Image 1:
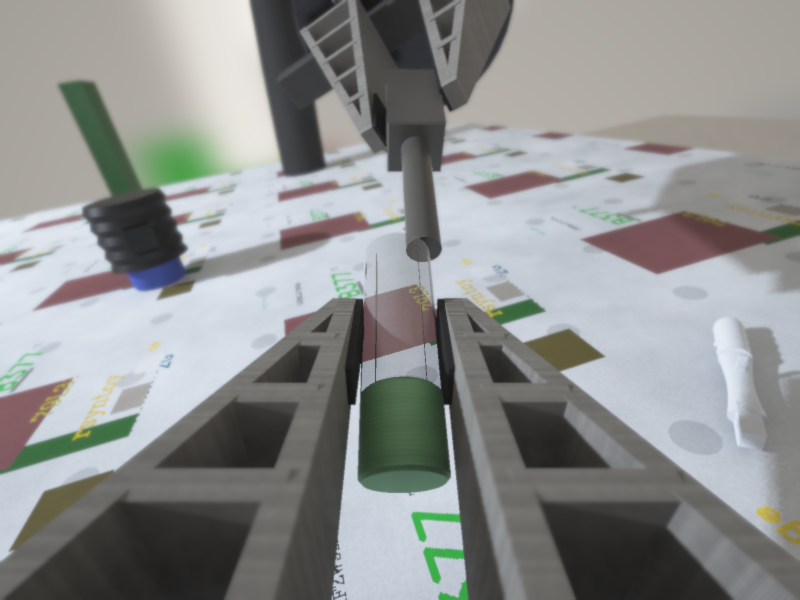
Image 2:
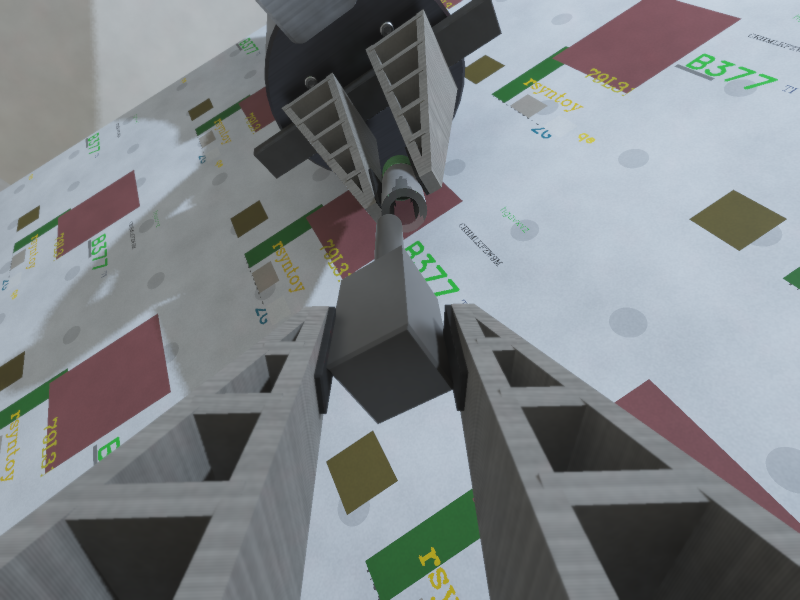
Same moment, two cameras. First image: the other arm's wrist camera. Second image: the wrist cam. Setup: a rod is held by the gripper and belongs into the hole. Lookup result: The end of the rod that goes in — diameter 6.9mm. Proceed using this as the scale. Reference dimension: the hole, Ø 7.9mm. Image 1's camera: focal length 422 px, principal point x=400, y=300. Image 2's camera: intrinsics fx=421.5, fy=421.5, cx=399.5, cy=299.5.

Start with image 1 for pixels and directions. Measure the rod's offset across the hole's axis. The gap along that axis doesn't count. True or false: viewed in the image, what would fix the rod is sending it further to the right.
False
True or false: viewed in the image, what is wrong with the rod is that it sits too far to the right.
True
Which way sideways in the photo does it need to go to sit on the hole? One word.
left
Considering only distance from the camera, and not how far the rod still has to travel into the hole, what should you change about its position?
Move it closer to the camera
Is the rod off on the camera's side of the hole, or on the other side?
the other side
